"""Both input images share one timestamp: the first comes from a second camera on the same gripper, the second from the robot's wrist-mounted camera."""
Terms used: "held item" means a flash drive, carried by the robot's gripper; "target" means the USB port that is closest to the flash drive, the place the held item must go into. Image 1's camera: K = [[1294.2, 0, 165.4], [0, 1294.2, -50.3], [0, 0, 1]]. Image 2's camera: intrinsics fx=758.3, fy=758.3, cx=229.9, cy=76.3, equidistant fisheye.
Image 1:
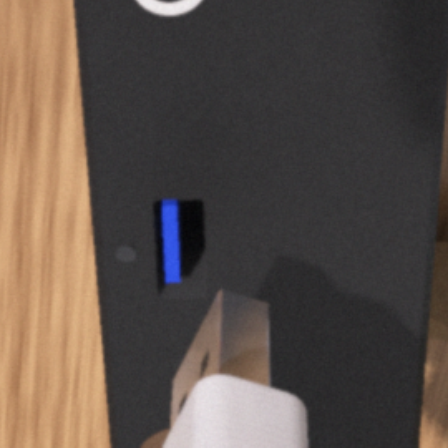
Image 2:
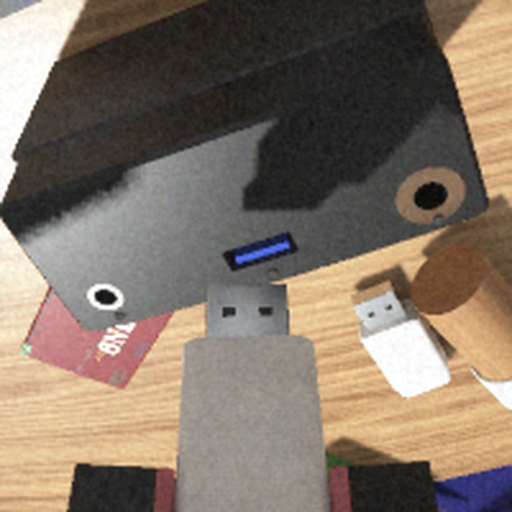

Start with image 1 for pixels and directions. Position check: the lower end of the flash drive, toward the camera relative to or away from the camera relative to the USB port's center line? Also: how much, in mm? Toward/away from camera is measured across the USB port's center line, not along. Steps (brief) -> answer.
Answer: Image 1: tip at (220, 341), USB port at (180, 250)
Image 2: tip at (246, 294), USB port at (260, 252)
Let g be the gap along the axis, d the offset away from image 1's camera, and s the offset to the right in image 1
s ≈ 3.5 mm
In image 1 it looks 7.8 mm out along the axis: 0.66 g + 0.75 d - 0.02 s = 7.8
In image 2 it looks 6.4 mm out along the axis: 0.66 g - 0.25 d - 0.7 s = 6.4
Solving: g = 13.0 mm, d = -1.0 mm
Answer: toward, 1.0 mm
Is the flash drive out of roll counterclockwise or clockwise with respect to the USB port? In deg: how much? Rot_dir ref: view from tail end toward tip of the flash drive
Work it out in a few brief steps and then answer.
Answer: Across its tip, its midline runs from (195, 334) to (244, 349)
Matched to the USB port, that would run from (194, 341) to (245, 342)
So it's rolled about 22° clockwise
Answer: clockwise, 22 deg
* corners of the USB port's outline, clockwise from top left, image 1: (152, 200), (204, 199), (207, 298), (157, 299)
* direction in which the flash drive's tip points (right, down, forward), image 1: [0.05, -0.48, 0.88]
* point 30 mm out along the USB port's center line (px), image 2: (263, 392)
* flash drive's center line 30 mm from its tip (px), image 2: (251, 462)
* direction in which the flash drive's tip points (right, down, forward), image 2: [0.00, -0.51, 0.86]
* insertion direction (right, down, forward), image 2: [0.02, -0.48, 0.88]
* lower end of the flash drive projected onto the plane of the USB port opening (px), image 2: (246, 239)
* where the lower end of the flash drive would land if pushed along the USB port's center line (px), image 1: (217, 241)
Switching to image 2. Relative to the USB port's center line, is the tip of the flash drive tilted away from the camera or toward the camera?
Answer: toward
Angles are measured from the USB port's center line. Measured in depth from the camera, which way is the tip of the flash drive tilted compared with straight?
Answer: Toward the camera
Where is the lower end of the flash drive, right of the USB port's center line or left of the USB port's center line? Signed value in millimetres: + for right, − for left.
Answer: -2.2
